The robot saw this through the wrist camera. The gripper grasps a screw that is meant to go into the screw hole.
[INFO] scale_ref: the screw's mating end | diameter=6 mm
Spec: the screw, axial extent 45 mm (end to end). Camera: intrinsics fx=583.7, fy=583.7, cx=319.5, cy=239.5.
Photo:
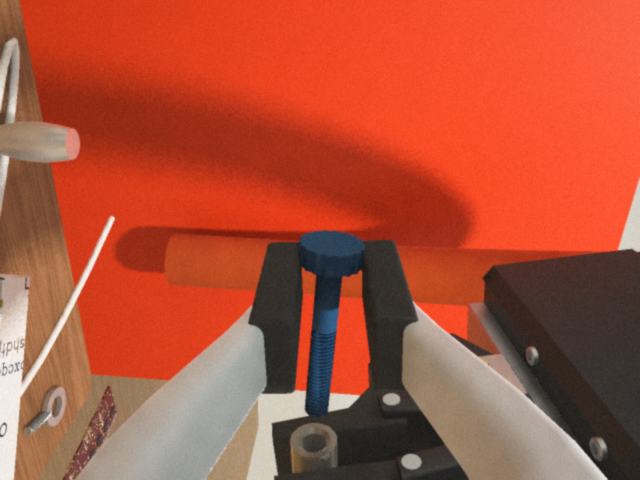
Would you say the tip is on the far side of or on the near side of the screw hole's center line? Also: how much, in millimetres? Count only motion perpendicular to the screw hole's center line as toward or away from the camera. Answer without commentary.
Far side, 4.1 mm
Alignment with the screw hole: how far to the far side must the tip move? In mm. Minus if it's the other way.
-4.1
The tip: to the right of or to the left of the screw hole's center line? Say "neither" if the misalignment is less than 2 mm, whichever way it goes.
neither
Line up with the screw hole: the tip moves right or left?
Left
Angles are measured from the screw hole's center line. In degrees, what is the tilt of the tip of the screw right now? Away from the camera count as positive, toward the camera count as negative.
-3°
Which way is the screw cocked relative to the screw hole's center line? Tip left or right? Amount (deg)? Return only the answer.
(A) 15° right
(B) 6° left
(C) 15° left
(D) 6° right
B
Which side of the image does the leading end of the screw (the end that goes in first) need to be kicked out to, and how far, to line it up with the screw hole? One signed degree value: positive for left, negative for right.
-6°
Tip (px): (316, 410)
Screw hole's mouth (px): (313, 439)
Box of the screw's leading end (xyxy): [304, 402, 327, 418]
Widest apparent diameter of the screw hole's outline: 26 px
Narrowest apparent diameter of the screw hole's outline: 19 px
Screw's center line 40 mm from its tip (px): (330, 261)
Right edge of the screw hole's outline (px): (326, 439)
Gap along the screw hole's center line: 5.6 mm
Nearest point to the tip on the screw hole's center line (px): (313, 422)
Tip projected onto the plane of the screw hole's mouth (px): (316, 427)
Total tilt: 7°
